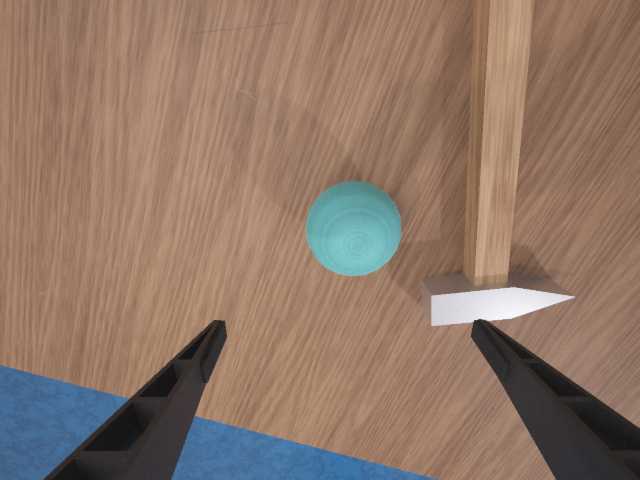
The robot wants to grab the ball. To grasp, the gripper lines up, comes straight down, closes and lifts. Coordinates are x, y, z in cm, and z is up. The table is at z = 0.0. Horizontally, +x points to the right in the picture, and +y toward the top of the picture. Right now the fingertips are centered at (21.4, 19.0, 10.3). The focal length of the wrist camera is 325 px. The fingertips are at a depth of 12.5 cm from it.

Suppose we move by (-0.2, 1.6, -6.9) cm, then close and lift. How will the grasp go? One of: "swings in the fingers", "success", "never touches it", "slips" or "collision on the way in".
success

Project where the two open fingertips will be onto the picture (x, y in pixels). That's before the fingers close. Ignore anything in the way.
(252, 229) and (419, 228)
